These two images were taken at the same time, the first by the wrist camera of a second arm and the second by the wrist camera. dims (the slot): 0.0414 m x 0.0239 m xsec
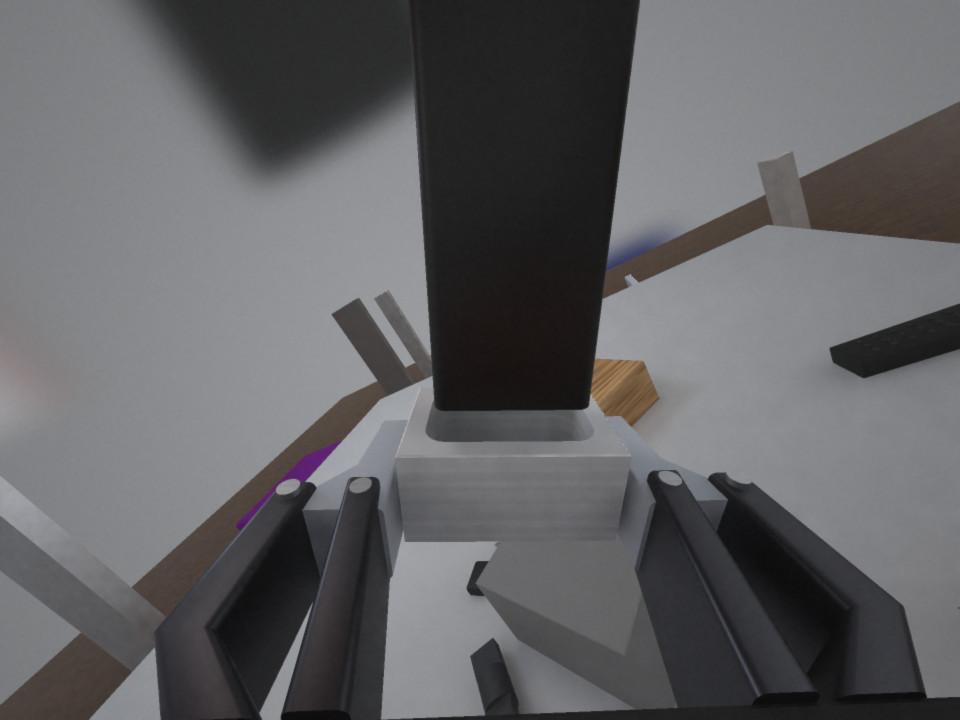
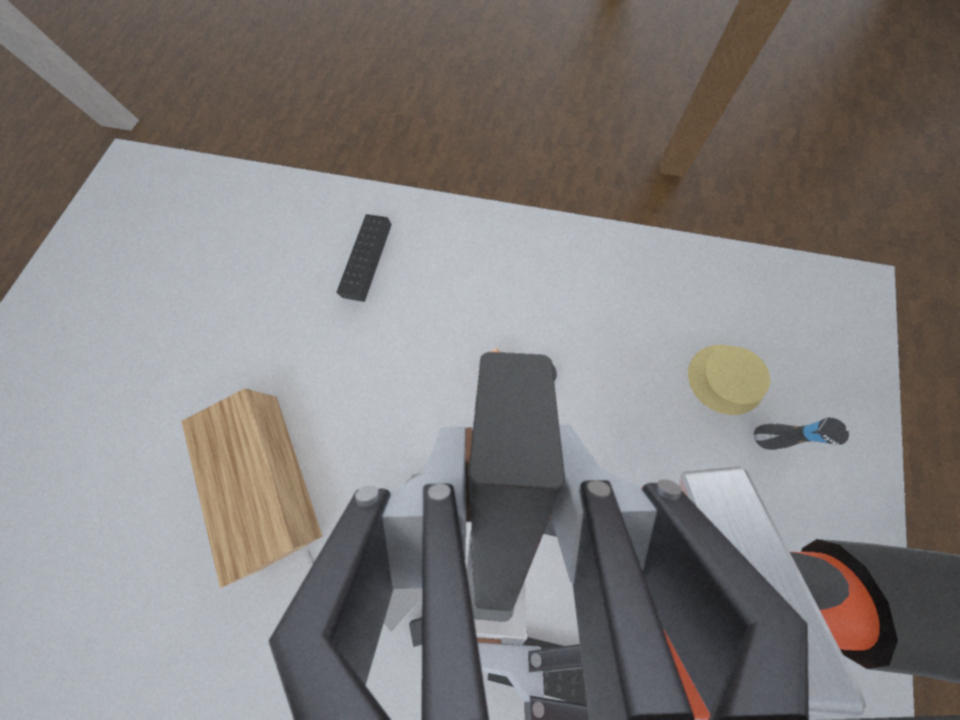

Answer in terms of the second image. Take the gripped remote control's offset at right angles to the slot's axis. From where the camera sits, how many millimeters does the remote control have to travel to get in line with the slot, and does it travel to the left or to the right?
2.3 mm, to the left

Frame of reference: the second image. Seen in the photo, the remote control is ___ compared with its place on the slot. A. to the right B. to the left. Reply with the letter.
A

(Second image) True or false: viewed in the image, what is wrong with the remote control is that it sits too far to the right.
True

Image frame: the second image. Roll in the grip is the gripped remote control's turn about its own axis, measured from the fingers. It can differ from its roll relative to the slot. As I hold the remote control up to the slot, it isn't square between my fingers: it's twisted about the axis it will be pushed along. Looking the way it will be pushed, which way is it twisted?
Clockwise

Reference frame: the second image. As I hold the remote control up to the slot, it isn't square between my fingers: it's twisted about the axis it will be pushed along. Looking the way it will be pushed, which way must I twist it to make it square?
Counterclockwise
